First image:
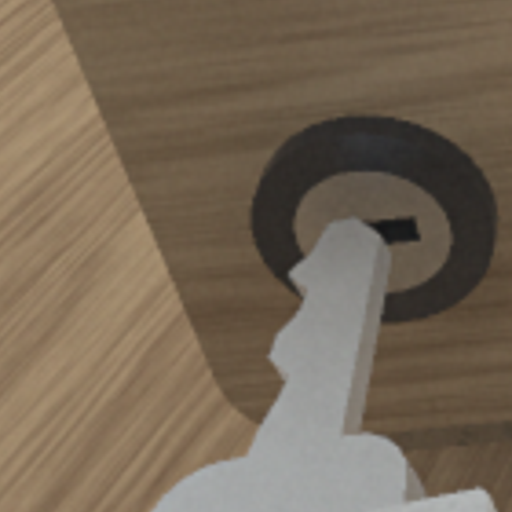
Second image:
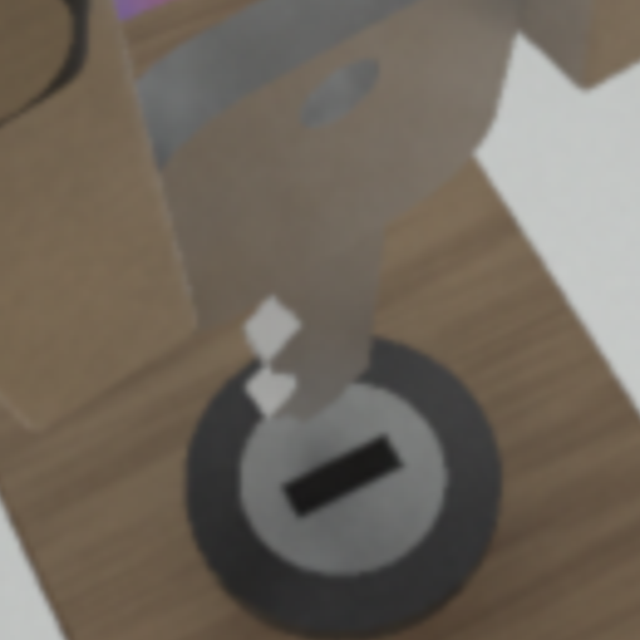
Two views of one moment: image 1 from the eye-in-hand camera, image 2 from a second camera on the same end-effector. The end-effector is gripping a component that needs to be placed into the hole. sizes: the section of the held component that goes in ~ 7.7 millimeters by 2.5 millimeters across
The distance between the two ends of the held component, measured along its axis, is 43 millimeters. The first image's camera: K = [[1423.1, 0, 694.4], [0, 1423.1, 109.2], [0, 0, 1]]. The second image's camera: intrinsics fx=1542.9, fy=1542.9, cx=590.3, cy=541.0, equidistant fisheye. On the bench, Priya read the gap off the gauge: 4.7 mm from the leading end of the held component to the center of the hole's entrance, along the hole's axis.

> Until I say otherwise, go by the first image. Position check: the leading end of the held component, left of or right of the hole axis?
left
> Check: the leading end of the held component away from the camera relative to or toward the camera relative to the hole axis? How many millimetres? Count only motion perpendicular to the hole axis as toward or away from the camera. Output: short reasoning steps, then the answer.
The first image: tip at (347, 230), hole at (373, 233)
The second image: tip at (307, 399), hole at (342, 476)
Let g be the gap along the axis, d the offset away from the first image's camera, and s the offset to the right in the first image
s ≈ -2.1 mm
In the first image it looks 0.3 mm out along the axis: 0.65 g + 0.76 d + 0.01 s = 0.3
In the second image it looks 5.1 mm out along the axis: 0.37 g - 0.93 d - 0.04 s = 5.1
Solving: g = 4.6 mm, d = -3.5 mm
=> toward, 3.5 mm
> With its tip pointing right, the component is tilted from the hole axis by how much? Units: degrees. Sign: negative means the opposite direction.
-3
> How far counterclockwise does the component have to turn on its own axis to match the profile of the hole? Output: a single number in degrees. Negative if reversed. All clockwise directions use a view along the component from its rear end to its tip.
-8
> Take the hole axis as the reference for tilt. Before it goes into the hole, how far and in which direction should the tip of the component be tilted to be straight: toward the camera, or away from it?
4° away from the camera
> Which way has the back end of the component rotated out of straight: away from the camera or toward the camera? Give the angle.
Away from the camera, 4°
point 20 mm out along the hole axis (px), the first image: (328, 396)
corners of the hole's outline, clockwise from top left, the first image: (324, 225), (414, 216), (421, 240), (333, 250)
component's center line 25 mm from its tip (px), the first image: (293, 475)
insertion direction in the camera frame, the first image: [-0.01, -0.56, 0.83]
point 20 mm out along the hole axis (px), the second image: (334, 340)
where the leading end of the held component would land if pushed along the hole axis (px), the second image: (310, 428)
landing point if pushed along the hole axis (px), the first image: (358, 196)
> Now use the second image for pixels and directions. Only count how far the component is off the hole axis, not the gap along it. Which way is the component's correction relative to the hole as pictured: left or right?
Right
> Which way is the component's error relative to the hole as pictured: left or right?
Left
